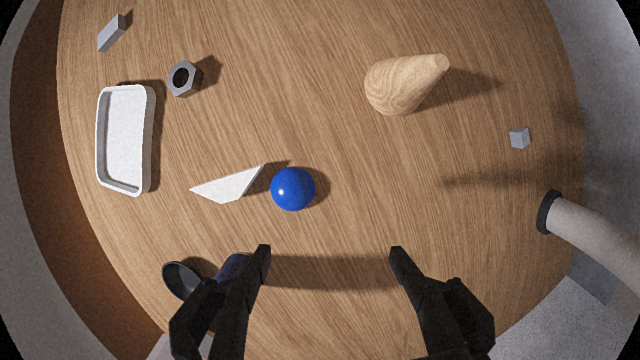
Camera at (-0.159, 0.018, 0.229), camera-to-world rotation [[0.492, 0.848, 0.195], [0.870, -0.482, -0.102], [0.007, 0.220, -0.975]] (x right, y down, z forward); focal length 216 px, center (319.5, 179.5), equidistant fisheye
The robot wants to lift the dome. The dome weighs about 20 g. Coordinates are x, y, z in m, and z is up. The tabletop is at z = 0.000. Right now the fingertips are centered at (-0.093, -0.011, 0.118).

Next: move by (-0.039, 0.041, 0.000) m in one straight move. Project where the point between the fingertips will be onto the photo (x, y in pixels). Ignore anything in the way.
(364, 164)

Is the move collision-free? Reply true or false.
true
